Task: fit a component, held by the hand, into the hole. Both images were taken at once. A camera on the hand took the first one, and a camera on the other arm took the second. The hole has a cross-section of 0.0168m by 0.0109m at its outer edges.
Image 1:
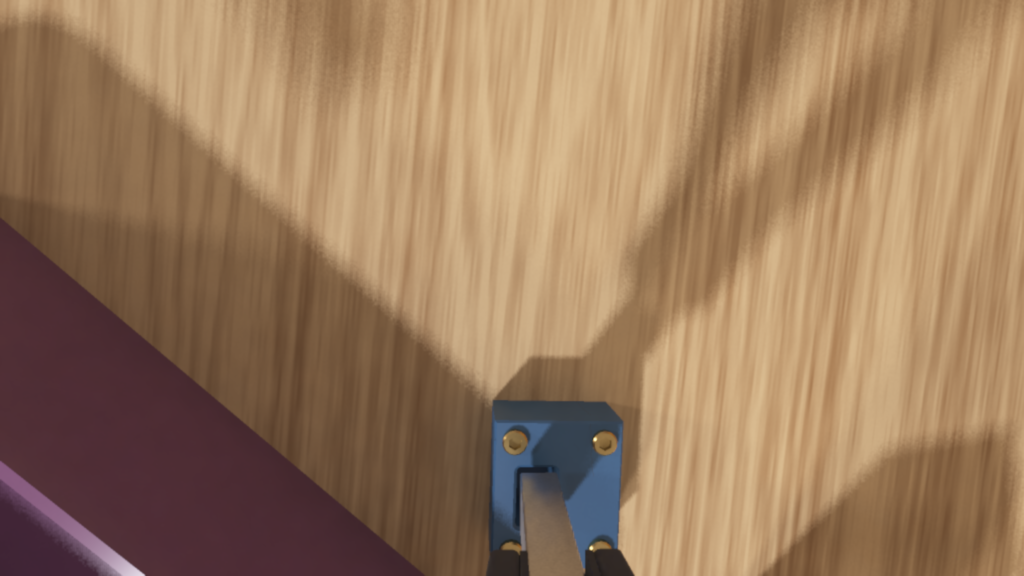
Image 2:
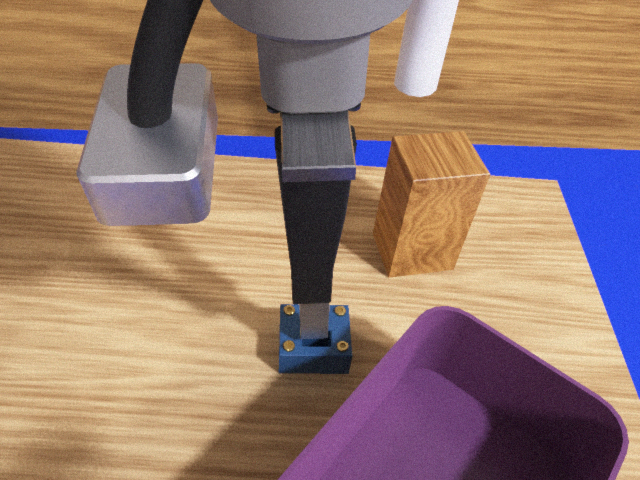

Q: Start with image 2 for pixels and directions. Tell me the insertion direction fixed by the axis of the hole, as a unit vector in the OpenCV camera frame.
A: [-0.07, 0.67, 0.74]
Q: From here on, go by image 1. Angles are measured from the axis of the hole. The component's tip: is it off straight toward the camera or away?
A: Away, by 4°.
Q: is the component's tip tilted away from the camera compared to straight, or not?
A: yes
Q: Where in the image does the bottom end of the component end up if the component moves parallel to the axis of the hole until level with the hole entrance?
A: [536, 491]
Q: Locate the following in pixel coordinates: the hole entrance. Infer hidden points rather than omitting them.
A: [536, 498]
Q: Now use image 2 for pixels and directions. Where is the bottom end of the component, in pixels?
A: [313, 331]
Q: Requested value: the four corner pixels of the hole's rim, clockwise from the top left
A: [301, 329], [330, 329], [331, 345], [302, 345]
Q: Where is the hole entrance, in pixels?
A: [316, 337]
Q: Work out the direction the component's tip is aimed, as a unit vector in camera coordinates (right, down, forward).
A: [-0.01, 0.63, 0.78]
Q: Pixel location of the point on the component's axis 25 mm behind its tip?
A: [314, 307]
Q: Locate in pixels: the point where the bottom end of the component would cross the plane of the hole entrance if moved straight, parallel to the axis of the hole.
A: [313, 337]
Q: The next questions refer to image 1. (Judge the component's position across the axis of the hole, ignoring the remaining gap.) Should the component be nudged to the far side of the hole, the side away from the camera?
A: Yes
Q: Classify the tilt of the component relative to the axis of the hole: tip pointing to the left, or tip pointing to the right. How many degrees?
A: right, 2°
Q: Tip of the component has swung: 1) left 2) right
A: 2
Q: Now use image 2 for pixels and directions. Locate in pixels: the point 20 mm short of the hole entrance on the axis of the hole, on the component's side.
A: [318, 317]
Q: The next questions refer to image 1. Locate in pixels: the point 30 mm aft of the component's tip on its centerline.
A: [548, 562]
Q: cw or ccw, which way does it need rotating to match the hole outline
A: cw
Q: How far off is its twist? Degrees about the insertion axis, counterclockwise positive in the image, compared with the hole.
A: +2
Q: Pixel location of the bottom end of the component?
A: [539, 502]
